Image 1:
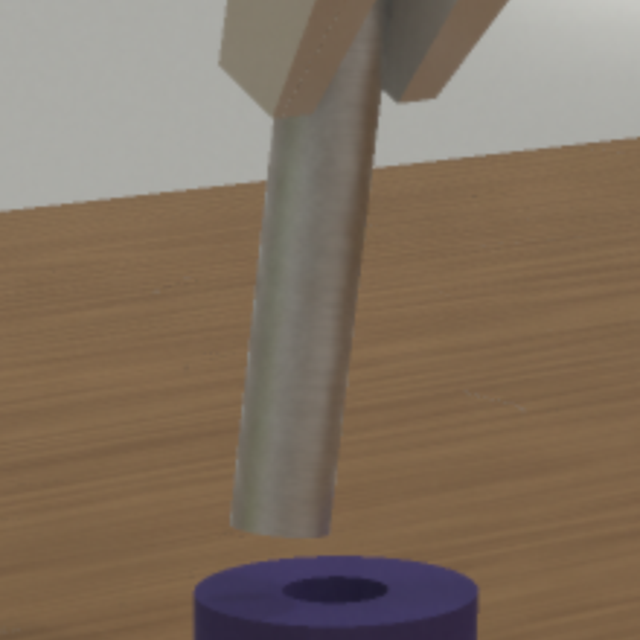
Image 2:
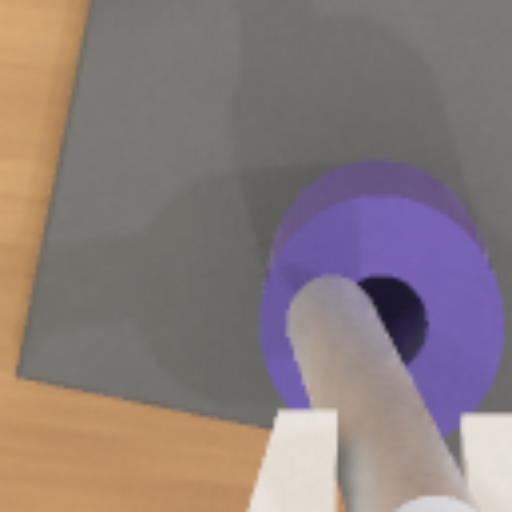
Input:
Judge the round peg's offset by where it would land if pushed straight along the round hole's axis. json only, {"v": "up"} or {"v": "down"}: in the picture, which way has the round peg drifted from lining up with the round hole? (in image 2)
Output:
{"v": "up"}
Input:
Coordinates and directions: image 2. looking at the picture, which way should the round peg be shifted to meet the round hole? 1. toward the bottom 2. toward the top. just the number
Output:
1
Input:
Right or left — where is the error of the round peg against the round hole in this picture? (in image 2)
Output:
Left
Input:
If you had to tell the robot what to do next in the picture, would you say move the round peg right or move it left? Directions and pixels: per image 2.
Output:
I'd say move it right.
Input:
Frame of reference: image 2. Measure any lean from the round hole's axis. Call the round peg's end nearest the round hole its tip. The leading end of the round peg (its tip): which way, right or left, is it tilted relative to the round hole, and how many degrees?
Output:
Left, 7°
